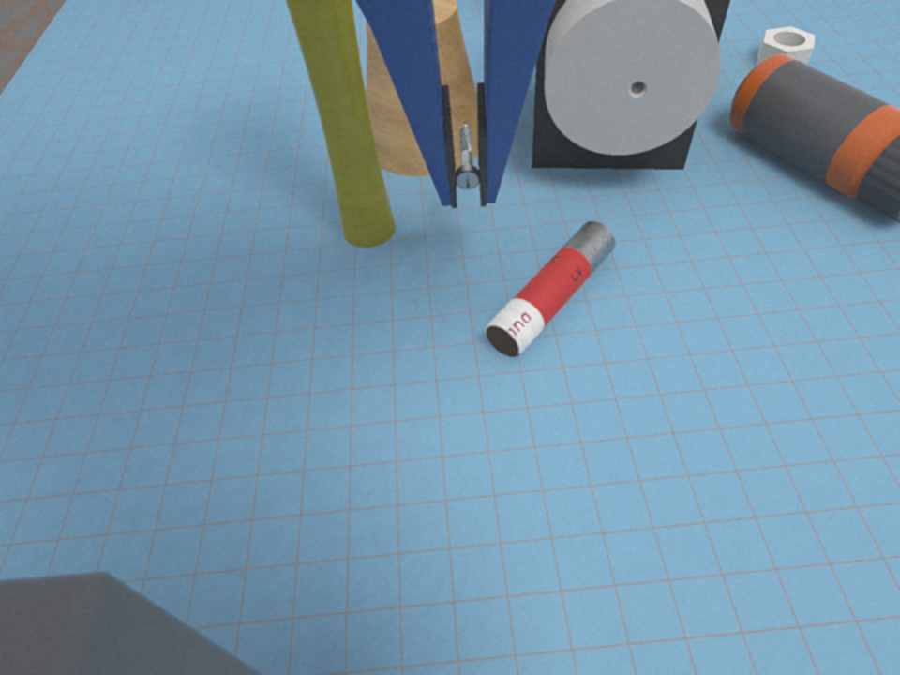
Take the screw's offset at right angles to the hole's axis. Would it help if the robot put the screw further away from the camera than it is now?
No
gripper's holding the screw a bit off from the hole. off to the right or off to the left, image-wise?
to the left
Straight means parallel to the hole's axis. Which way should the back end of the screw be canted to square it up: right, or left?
It should be canted left.
